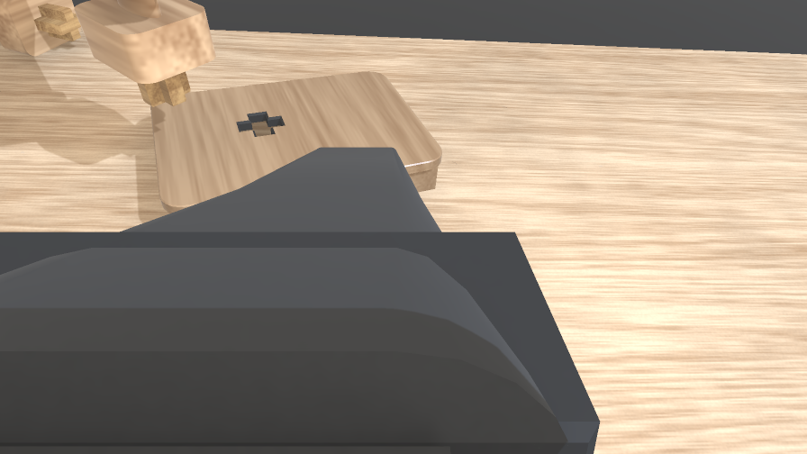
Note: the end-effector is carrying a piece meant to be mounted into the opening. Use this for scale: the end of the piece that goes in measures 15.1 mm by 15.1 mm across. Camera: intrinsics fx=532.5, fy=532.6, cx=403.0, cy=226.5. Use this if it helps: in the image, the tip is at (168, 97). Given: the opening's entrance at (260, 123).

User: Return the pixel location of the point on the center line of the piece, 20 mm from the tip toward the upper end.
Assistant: (150, 41)
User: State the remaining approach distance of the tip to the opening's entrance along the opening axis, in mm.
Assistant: 17.2 mm
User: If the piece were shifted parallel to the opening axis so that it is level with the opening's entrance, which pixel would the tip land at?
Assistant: (178, 138)
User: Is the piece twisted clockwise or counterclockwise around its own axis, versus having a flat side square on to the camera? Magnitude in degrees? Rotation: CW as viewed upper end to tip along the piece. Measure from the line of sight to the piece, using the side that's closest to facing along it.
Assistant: 23.6 deg counterclockwise
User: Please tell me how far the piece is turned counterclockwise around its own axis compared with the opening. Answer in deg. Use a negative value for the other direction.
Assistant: 27.8
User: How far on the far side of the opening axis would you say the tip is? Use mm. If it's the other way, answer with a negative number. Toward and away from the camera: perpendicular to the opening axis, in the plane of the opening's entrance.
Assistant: -3.5
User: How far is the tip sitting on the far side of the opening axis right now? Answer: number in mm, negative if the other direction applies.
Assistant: -3.5
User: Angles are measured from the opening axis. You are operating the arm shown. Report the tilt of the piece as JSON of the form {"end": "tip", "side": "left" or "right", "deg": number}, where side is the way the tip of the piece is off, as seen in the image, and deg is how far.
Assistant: {"end": "tip", "side": "right", "deg": 3.2}
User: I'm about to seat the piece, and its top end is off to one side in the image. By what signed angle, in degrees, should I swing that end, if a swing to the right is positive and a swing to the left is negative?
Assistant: 3.2°
